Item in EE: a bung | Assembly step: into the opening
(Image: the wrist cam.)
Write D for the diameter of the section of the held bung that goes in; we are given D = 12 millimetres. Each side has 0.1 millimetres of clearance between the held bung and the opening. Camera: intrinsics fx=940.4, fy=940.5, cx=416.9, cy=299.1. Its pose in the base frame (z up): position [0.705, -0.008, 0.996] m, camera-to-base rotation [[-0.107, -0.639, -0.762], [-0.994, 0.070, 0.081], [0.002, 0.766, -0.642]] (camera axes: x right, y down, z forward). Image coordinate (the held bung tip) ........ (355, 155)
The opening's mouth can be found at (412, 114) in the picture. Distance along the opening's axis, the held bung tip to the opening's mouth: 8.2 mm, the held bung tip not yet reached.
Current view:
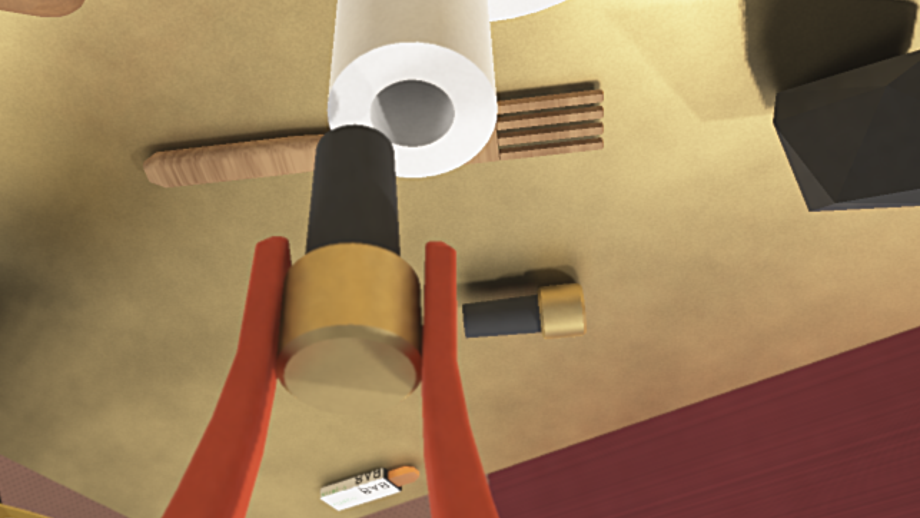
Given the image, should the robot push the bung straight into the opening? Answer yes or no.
No. Move the bung 7.8 mm right and 1.0 mm toward the camera. Then push it straight in.
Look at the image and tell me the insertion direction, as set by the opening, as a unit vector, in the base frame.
[0.00, 0.00, -1.00]
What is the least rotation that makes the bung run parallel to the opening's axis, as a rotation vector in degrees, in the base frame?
[-2, 0, 0]
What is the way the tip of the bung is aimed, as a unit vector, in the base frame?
[-0.01, 0.03, -1.00]
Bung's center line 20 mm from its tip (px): (352, 261)
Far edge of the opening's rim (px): (410, 147)
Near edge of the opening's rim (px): (414, 79)
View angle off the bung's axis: 41°
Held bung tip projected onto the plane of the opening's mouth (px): (357, 117)
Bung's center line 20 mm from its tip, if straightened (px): (348, 262)
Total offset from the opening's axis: 7.9 mm
